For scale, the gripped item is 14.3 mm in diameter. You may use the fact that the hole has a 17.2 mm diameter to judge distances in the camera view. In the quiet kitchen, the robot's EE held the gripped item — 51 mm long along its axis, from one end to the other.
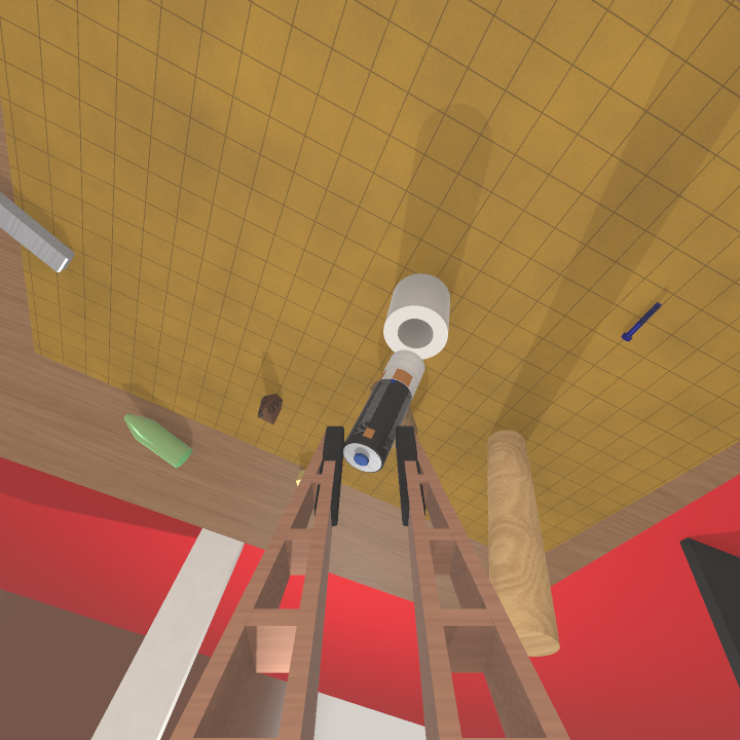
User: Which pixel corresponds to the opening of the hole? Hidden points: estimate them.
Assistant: (415, 333)
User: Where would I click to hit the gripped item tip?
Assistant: (407, 364)
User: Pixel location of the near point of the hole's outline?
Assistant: (418, 318)
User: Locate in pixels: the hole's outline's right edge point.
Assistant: (433, 336)
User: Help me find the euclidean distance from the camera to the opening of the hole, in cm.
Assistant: 20.5 cm
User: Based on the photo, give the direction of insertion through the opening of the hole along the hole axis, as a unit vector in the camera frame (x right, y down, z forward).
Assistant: [0.18, -0.62, 0.76]
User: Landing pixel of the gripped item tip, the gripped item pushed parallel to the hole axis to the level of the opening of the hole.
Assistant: (416, 315)
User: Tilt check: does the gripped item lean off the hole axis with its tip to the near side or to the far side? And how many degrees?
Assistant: near side, 1°
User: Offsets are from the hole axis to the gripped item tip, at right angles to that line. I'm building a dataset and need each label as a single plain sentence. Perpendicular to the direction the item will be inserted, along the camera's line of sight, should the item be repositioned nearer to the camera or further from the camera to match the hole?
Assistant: It should be repositioned further from the camera.
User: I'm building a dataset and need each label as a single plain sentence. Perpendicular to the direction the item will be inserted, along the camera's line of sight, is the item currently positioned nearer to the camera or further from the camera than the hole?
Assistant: It is positioned nearer to the camera.
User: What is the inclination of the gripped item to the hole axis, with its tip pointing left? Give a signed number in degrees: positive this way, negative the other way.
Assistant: -10
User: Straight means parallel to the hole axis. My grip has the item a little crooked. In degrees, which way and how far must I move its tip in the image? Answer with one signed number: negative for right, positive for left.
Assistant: 10°
